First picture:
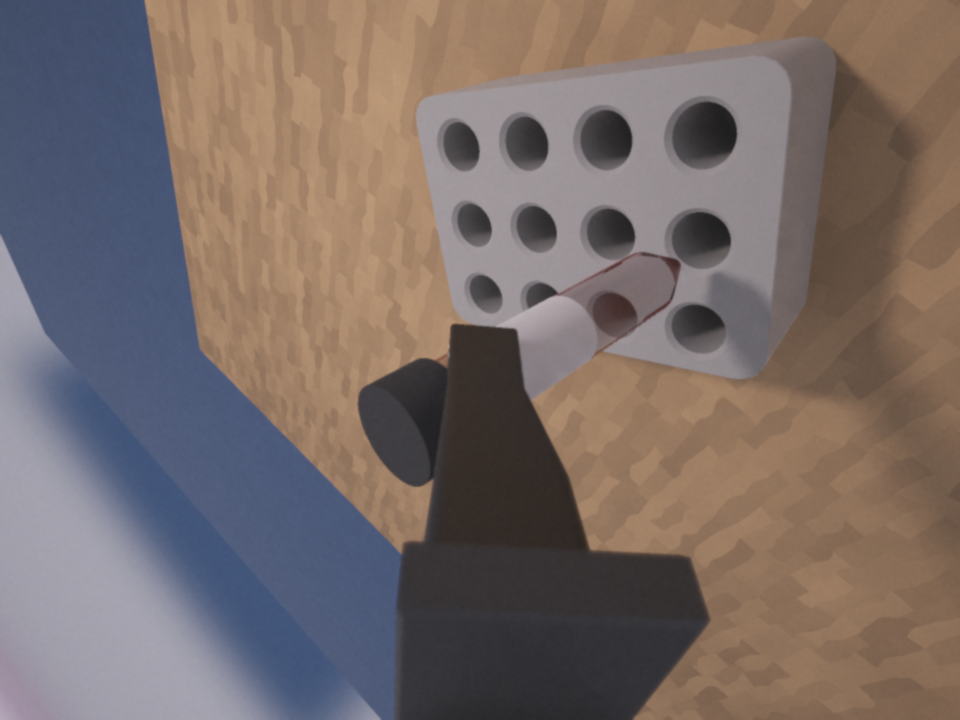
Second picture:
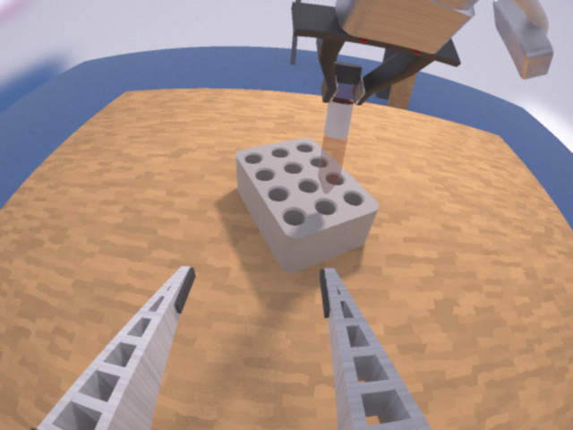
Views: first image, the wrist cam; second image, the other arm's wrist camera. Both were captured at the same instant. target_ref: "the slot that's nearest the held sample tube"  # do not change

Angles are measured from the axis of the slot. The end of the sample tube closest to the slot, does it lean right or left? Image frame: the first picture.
It leans right.

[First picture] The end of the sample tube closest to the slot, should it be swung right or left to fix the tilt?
It should be swung left.

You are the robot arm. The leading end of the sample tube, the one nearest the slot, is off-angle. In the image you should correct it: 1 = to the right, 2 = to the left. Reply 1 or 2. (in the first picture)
2

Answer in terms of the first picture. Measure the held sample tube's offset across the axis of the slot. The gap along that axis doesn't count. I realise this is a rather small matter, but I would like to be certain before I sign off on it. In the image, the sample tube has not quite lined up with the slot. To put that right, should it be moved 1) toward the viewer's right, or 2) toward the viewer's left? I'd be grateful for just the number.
1

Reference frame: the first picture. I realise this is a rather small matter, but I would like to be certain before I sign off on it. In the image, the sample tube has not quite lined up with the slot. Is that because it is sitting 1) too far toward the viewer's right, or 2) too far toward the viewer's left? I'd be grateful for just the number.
2

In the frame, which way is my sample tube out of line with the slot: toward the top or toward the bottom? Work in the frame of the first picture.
bottom
